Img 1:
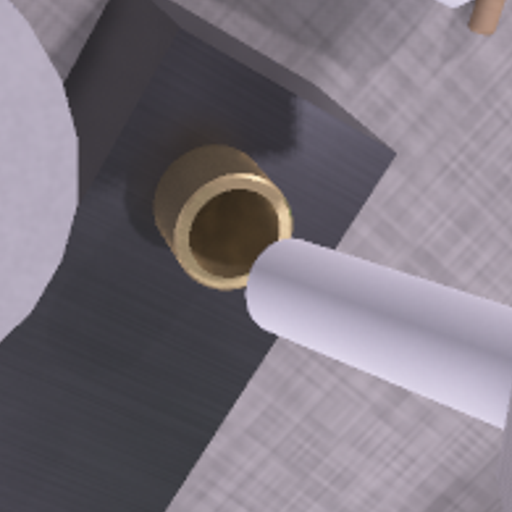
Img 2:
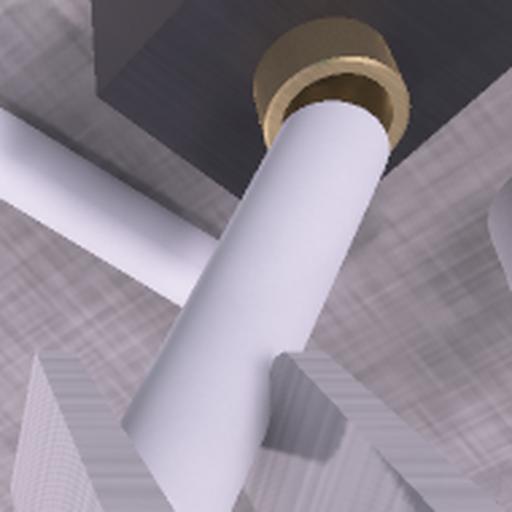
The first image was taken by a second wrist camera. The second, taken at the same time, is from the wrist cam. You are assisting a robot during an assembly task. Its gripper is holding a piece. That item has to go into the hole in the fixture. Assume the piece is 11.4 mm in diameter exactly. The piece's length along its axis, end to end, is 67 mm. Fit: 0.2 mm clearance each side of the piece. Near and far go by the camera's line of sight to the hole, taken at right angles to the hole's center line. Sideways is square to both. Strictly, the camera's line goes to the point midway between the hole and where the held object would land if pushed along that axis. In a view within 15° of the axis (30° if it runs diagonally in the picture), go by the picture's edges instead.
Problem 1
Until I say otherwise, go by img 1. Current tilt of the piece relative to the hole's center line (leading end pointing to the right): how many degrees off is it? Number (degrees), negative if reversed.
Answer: -19
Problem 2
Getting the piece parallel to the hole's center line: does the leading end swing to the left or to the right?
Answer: Right
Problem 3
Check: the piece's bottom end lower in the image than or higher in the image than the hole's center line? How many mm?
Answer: 2.4 mm lower
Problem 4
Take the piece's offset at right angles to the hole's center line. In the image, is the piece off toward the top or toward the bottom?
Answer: Bottom
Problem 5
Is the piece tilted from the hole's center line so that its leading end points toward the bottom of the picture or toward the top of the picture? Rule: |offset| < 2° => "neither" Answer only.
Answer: Down
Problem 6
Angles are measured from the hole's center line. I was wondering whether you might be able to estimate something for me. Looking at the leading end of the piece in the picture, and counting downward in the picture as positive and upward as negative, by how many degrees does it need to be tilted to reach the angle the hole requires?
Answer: -7°
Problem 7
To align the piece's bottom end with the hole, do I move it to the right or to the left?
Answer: Left
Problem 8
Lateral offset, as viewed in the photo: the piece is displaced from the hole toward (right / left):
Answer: Right
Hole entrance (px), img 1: (234, 234)
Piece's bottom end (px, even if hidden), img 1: (276, 282)
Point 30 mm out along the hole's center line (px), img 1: (311, 336)
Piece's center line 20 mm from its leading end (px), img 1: (388, 323)
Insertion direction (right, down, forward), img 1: [-0.22, -0.49, 0.84]
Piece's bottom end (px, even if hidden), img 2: (335, 141)
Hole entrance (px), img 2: (336, 121)
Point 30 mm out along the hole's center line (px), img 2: (382, 254)
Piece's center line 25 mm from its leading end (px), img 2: (272, 267)
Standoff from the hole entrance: 10.4 mm
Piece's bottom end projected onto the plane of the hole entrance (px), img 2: (321, 100)
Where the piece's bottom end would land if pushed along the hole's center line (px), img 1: (252, 250)
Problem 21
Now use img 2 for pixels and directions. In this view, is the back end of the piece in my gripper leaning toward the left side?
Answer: Yes
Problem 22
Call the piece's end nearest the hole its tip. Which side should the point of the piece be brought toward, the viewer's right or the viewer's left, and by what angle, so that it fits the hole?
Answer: The viewer's left, 20°
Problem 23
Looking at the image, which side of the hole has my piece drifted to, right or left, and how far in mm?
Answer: Left, 0.8 mm
